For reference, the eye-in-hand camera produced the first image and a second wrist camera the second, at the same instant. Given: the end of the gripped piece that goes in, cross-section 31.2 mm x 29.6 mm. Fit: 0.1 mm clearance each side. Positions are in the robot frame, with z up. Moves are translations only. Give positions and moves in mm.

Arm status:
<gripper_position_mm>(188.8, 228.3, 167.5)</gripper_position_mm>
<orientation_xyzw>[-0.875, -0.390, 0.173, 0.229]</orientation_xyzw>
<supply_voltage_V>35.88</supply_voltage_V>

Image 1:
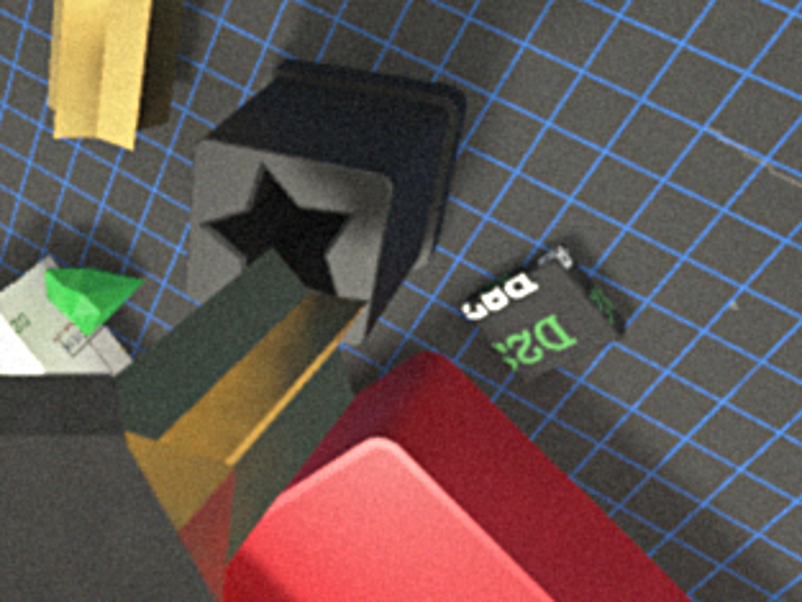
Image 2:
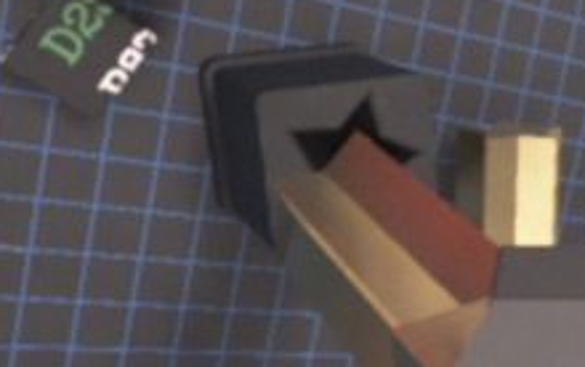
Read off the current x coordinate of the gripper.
188.8 mm
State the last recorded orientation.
[-0.875, -0.390, 0.173, 0.229]
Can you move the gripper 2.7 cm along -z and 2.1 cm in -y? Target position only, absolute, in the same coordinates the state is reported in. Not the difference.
(188.8, 207.3, 140.5)
